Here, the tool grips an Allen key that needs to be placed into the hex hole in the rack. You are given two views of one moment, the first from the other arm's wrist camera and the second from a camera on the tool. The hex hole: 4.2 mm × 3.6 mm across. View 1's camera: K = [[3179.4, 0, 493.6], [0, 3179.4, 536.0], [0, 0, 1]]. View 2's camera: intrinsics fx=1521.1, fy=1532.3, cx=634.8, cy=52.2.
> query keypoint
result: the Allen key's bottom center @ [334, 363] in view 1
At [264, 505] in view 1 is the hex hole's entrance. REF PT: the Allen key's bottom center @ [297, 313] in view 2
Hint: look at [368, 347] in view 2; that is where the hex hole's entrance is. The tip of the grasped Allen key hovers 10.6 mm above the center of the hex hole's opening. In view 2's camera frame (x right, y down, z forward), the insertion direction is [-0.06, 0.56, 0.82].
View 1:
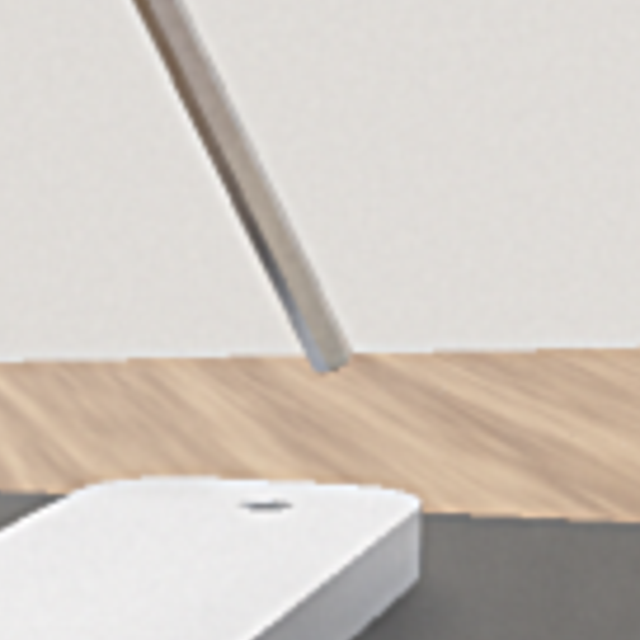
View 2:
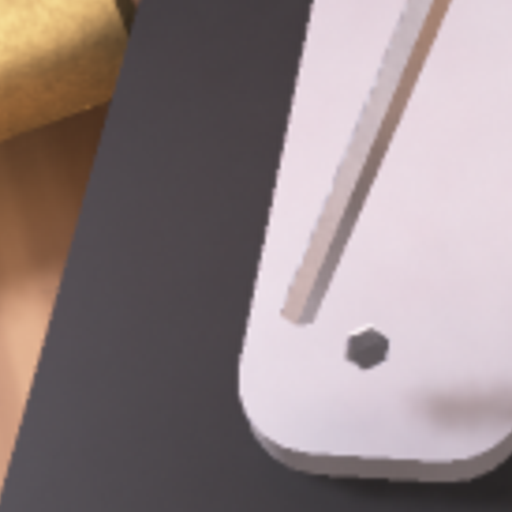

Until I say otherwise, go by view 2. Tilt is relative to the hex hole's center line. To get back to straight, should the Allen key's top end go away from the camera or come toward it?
Toward
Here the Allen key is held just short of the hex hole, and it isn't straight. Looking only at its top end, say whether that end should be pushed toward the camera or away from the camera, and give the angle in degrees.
Toward the camera, 13°
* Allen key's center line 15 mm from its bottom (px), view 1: [250, 191]
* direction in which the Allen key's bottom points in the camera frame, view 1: [0.38, 0.81, 0.44]
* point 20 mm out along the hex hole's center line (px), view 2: [346, 246]
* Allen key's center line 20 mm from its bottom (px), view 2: [369, 141]
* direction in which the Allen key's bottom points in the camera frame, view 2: [-0.40, 0.76, 0.51]
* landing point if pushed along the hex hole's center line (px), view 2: [311, 363]
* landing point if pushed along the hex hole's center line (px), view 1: [333, 503]
